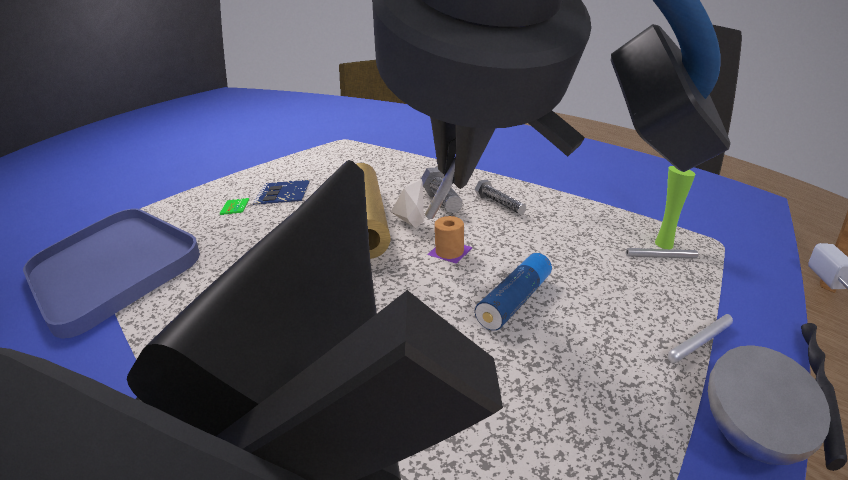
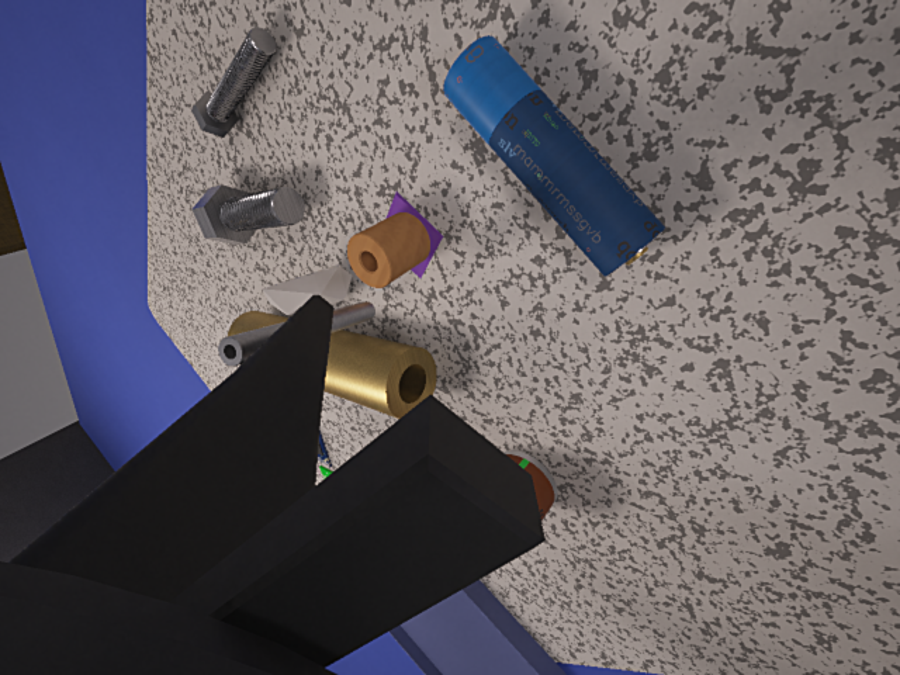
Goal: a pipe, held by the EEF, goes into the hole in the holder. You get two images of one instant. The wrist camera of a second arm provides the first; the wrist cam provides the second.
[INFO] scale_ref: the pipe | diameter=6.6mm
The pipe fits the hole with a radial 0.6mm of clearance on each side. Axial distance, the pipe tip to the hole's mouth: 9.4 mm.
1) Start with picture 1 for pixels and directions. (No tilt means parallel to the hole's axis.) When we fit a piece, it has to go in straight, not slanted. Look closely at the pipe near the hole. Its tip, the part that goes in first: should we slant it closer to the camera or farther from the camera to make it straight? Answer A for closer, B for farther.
A
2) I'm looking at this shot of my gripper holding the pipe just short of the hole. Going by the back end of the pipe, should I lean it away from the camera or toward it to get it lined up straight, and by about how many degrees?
Away from the camera, 16°
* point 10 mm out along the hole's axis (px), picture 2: (348, 273)
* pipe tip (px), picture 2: (366, 310)
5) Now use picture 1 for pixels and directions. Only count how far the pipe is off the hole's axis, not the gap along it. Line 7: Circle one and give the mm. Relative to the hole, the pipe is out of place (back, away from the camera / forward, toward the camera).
Forward, toward the camera, 5 mm
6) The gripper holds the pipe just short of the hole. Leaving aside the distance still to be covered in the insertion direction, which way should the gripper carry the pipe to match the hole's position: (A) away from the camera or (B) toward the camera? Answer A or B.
A
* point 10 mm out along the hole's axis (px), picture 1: (448, 210)
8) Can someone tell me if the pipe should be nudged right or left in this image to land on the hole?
It should be nudged right.
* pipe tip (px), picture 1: (429, 215)
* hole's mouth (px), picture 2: (368, 262)
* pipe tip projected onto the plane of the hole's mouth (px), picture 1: (430, 227)
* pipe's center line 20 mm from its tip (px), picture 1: (440, 194)
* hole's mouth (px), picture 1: (449, 223)
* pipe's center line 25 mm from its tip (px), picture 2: (327, 322)
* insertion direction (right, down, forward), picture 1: [0.05, 0.85, 0.53]
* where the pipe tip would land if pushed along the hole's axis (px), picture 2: (384, 298)
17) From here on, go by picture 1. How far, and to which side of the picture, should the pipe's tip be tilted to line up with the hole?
23° to the right
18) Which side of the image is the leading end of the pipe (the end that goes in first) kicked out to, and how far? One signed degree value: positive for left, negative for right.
23°
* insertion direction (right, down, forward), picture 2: [0.55, -0.50, 0.67]
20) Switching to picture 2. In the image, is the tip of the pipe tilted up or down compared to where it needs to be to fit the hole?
down
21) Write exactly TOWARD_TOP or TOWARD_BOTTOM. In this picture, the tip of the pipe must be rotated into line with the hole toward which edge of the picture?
TOWARD_TOP
